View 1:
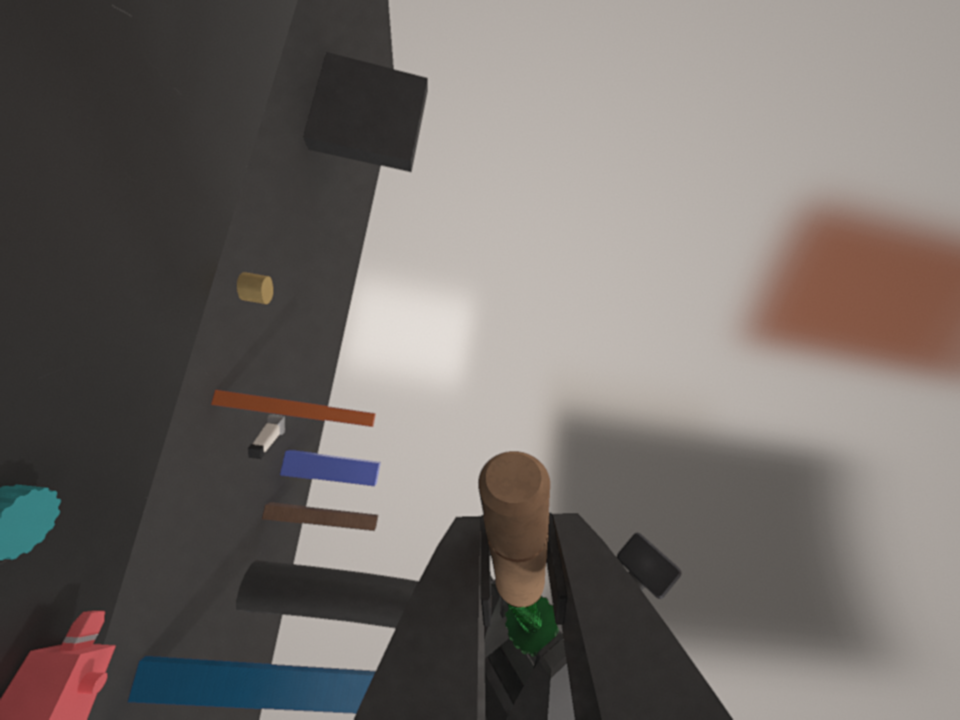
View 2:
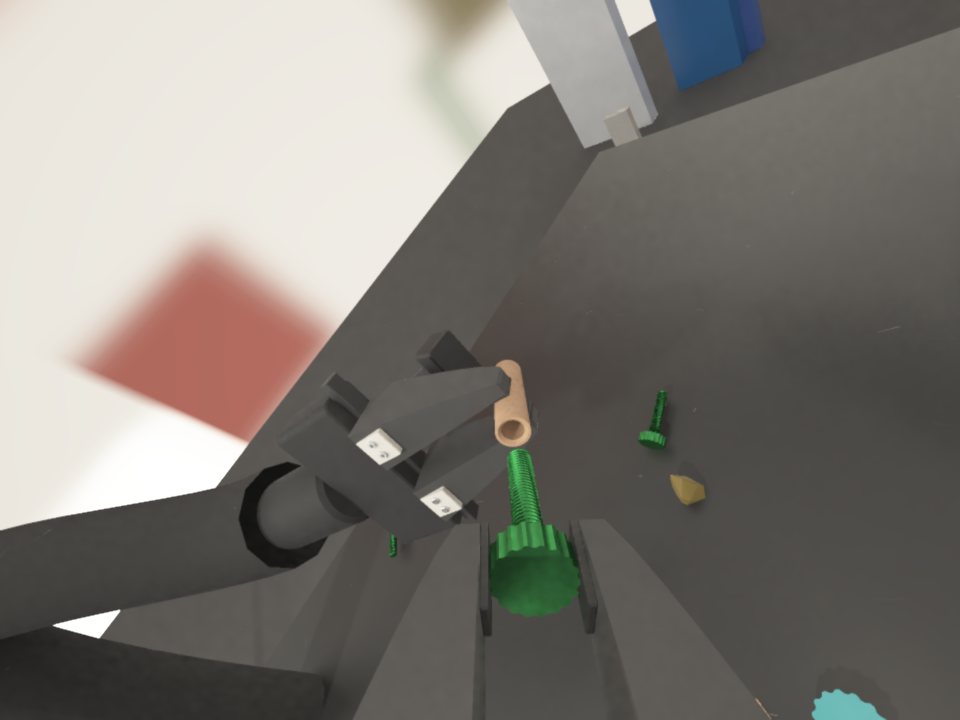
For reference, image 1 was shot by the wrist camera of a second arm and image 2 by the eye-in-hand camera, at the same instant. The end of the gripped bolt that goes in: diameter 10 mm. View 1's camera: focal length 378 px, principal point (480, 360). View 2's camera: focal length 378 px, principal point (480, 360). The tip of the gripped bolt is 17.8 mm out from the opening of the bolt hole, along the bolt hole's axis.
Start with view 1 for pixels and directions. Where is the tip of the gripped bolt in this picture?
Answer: (517, 593)
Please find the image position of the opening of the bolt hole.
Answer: (520, 578)
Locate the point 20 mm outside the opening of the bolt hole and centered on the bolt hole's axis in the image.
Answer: (521, 598)
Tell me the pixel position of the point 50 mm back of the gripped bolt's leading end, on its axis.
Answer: (531, 620)
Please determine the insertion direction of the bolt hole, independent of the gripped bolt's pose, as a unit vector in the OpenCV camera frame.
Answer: [-0.09, -0.74, -0.66]
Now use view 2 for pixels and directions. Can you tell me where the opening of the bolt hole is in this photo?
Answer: (513, 432)
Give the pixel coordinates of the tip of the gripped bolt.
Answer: (519, 458)
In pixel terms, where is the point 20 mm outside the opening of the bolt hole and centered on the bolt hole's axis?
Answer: (515, 461)
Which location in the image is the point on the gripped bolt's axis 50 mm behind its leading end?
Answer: (531, 556)
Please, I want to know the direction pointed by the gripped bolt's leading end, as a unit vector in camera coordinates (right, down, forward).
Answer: [0.03, -0.30, 0.95]
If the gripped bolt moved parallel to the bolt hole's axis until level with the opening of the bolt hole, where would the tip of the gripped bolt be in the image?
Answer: (516, 432)
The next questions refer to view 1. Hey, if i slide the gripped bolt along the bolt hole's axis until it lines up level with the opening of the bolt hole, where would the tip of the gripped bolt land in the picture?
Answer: (516, 575)
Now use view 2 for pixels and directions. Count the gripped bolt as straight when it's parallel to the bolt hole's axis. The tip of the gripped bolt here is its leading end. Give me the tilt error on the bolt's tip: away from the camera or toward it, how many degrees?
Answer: Away from the camera, 7°
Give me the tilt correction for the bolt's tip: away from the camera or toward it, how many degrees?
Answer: Toward the camera, 7°
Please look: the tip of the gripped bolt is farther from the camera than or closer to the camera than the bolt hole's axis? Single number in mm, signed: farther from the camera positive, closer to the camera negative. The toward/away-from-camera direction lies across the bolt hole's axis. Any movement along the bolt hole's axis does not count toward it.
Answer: 1
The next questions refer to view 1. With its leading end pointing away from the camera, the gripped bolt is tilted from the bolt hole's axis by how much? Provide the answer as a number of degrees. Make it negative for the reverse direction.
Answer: -4
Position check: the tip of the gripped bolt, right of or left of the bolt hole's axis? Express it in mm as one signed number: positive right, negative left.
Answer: -1
